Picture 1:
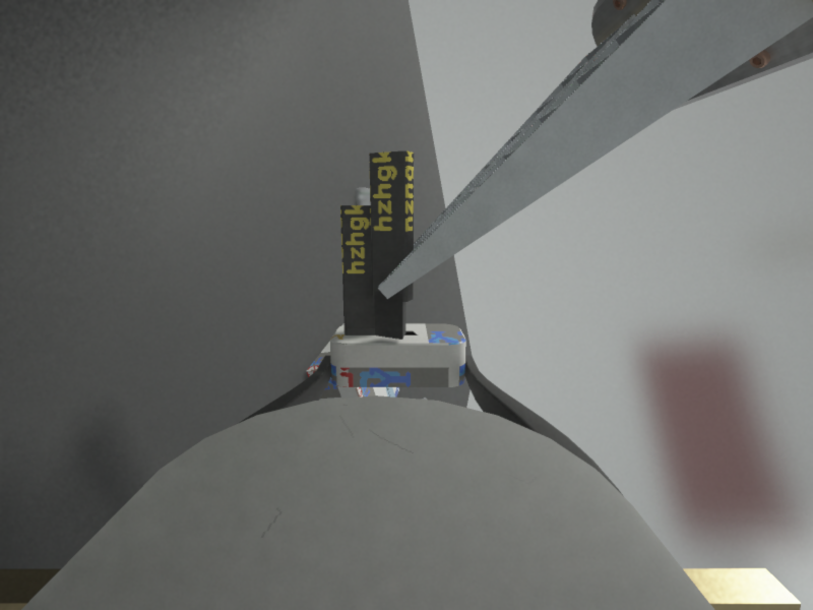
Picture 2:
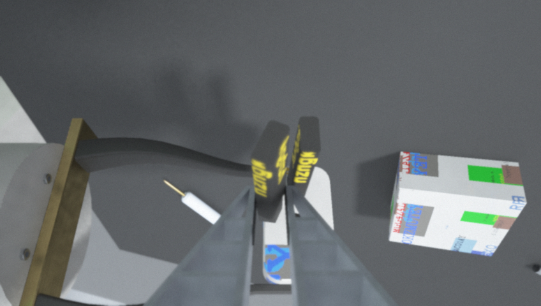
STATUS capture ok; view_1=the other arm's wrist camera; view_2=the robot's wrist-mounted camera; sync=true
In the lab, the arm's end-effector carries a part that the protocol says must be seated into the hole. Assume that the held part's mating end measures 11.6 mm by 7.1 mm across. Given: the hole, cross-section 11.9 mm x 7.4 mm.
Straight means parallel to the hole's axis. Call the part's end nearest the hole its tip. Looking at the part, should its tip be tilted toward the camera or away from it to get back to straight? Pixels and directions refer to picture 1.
toward
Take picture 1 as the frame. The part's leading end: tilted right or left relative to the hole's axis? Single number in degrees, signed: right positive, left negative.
0
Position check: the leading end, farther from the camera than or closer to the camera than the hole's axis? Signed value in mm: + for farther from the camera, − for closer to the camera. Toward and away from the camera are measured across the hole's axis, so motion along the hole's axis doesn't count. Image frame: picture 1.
-11.2
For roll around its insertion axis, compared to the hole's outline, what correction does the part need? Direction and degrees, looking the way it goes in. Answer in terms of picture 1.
Counterclockwise 24°
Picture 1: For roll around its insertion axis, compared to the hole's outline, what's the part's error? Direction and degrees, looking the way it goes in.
Clockwise 24°
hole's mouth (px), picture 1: (403, 333)
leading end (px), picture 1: (393, 335)
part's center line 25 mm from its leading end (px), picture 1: (392, 270)
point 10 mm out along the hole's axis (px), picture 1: (403, 309)
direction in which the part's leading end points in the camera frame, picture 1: [0.00, 0.97, 0.24]
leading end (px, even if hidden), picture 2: (271, 212)
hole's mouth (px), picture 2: (296, 223)
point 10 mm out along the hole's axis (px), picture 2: (298, 216)
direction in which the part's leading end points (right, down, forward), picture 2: [0.00, 0.46, 0.89]
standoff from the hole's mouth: 2.3 mm
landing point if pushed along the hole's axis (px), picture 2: (271, 214)
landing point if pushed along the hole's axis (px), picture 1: (393, 341)
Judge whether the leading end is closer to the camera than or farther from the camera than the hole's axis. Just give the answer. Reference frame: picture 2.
farther
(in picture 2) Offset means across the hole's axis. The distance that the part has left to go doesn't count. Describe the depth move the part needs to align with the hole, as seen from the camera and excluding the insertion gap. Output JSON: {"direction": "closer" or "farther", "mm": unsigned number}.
{"direction": "closer", "mm": 1.1}
